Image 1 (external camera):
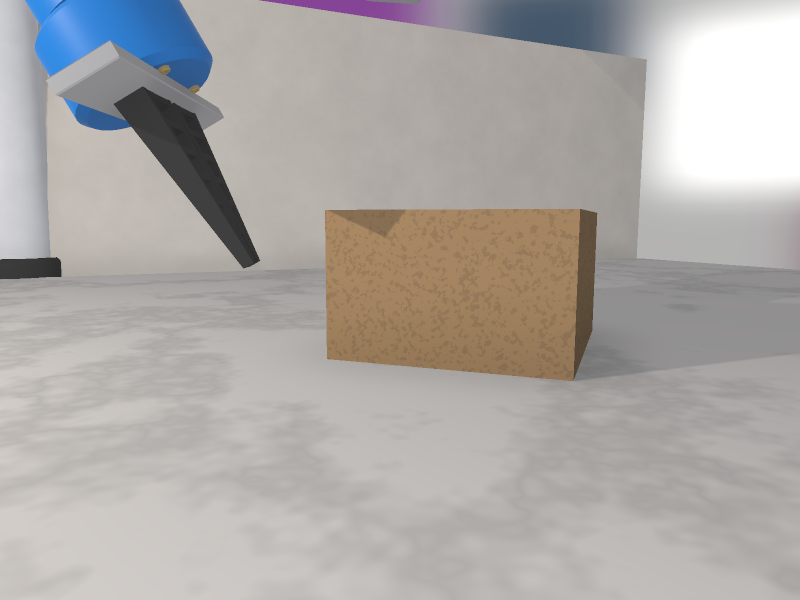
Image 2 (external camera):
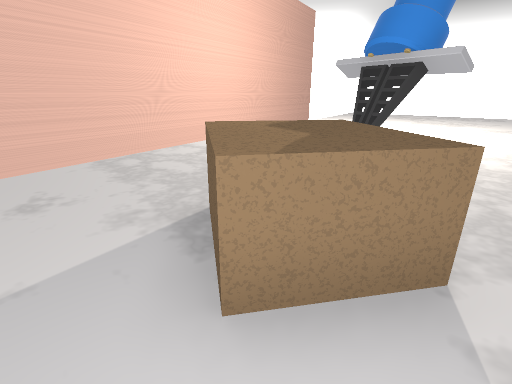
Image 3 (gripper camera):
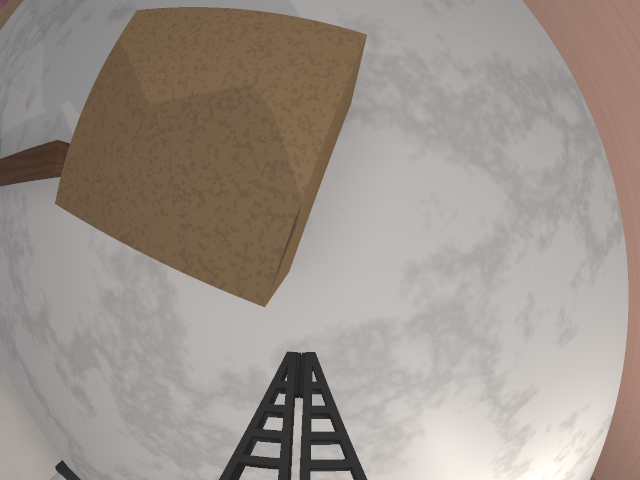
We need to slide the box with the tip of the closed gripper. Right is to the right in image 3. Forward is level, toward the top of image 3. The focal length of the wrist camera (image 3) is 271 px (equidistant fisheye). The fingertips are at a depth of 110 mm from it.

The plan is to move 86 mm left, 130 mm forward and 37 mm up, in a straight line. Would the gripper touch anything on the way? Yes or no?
Yes
